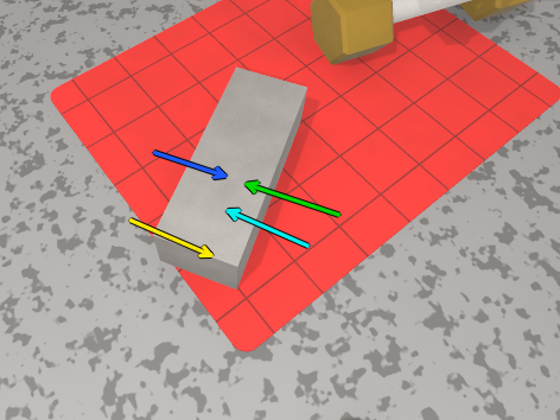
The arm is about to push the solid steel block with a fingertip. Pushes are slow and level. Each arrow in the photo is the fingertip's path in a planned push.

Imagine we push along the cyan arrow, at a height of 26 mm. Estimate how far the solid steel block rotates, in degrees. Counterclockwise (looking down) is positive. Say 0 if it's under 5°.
-34
